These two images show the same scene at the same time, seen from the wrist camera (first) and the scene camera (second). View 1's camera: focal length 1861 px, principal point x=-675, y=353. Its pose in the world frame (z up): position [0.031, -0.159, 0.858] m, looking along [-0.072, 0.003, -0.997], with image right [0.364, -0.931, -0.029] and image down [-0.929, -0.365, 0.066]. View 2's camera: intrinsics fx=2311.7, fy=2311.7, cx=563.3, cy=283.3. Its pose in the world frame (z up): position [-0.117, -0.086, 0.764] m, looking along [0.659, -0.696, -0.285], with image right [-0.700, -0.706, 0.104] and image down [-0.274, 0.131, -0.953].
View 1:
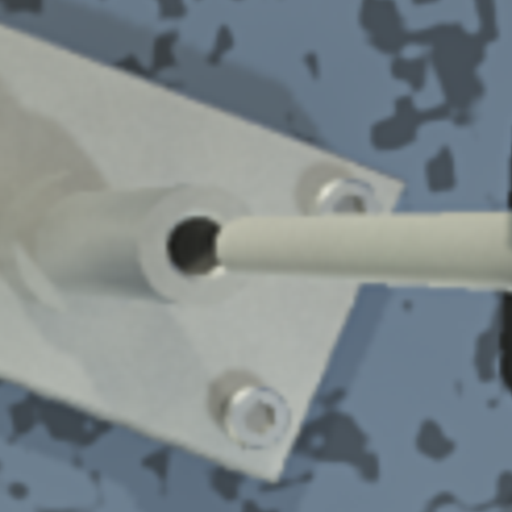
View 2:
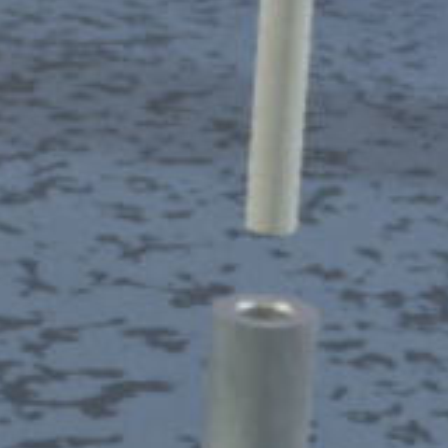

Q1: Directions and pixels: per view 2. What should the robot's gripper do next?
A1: It's lined up and straight, so push it straight in.
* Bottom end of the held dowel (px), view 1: x=245, y=246
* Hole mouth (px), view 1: x=199, y=245
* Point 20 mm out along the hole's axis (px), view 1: x=314, y=247
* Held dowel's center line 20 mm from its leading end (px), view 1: x=374, y=248
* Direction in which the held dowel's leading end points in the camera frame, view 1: [0.03, -0.07, 1.00]
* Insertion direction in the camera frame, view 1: [0.03, -0.07, 1.00]
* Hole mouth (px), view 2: x=264, y=310
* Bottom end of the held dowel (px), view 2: x=270, y=227
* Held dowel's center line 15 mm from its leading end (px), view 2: x=281, y=79
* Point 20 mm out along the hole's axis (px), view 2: x=278, y=116
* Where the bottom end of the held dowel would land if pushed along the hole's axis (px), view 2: x=264, y=310
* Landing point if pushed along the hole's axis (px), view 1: x=200, y=245
